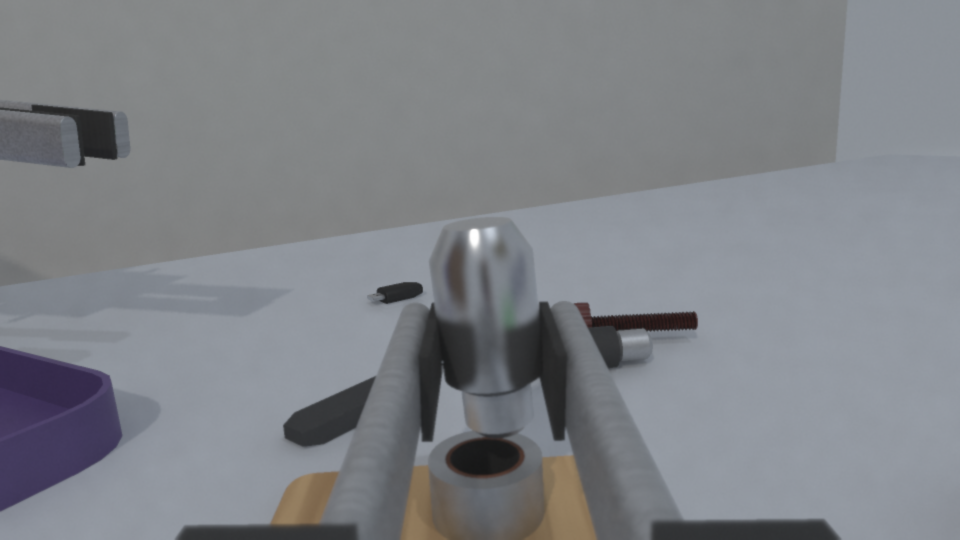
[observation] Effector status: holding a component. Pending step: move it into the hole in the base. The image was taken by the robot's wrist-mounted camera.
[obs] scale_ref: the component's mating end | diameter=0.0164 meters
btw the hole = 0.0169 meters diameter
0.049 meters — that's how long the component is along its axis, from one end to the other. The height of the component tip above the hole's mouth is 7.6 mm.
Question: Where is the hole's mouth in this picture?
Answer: (484, 456)

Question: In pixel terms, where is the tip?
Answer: (500, 426)

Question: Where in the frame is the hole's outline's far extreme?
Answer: (484, 439)

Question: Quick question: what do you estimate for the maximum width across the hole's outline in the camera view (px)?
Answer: 70

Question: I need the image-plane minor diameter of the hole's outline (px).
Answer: 36

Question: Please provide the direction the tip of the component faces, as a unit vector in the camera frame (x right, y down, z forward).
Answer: [0.11, 0.96, 0.24]

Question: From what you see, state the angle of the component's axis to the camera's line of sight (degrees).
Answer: 63

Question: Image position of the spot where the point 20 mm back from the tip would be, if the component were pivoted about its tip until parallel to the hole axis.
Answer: (496, 346)

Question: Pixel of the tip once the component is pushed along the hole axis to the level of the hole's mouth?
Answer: (502, 455)

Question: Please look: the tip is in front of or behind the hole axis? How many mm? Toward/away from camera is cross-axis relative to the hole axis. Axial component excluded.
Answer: 0 mm

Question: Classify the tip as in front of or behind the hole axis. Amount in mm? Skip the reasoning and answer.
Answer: 0 mm

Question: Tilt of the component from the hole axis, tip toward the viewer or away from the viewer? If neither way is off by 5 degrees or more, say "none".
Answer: none

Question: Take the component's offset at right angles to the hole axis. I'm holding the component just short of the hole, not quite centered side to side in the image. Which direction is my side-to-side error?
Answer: Rightward.

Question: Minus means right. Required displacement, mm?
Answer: 4 mm

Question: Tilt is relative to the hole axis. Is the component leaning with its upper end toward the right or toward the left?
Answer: Its upper end is leaning toward the left.
